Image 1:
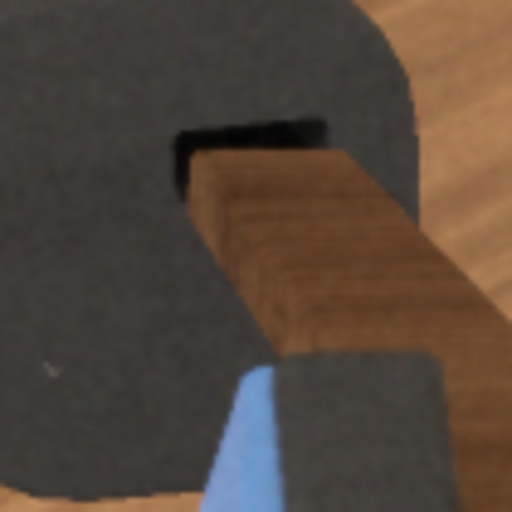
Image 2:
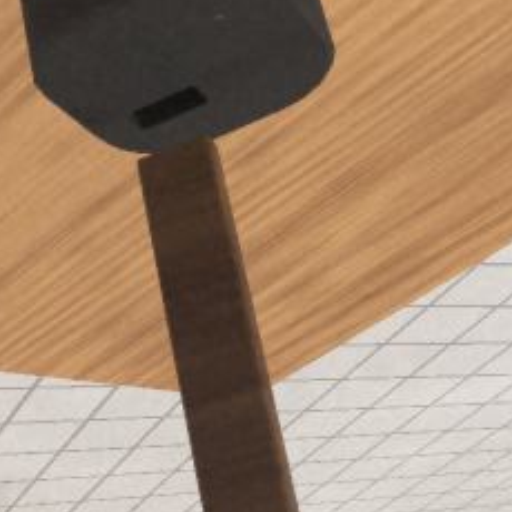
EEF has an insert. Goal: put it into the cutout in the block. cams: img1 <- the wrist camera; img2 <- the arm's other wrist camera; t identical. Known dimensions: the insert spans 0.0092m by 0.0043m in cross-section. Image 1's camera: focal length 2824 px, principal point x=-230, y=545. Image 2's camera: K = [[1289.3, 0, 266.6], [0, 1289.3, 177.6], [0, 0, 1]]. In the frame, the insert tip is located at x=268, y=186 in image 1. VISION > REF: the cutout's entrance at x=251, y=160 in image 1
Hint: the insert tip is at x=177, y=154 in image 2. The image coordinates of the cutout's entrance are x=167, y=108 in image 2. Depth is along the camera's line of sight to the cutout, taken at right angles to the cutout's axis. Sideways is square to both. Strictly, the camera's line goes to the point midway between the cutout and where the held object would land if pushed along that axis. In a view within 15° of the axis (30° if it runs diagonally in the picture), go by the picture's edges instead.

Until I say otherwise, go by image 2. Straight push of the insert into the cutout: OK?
Not yet. Twist the insert 5 degrees counterclockwise, as seen from its tail end. Then guide it straight in.
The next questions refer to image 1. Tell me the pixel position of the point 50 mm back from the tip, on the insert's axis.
x=476, y=445
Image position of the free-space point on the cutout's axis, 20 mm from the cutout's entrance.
x=305, y=247
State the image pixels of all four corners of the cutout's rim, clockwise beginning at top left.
x=171, y=131, x=329, y=116, x=331, y=189, x=175, y=205
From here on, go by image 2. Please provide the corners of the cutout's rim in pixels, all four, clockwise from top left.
x=124, y=116, x=193, y=85, x=210, y=101, x=142, y=131
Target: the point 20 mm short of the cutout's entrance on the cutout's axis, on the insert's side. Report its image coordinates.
x=199, y=255
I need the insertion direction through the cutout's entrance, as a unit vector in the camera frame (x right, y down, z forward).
[-0.22, -0.85, 0.48]
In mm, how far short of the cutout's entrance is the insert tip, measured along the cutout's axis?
6.5 mm
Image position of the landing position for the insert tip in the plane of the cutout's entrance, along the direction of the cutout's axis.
x=167, y=108
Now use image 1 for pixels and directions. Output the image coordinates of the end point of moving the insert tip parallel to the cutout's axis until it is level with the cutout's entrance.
x=252, y=160
